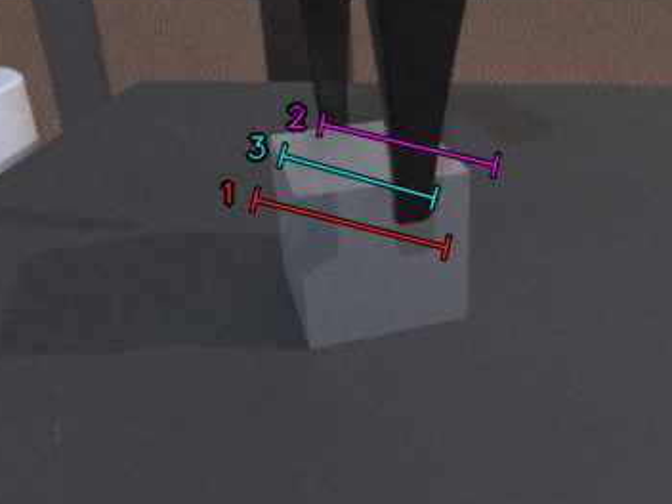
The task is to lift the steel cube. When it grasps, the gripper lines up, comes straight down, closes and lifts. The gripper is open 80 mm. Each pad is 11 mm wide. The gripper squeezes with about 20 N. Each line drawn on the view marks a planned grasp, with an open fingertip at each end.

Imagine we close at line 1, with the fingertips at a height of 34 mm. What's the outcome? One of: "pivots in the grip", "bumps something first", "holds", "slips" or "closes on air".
slips
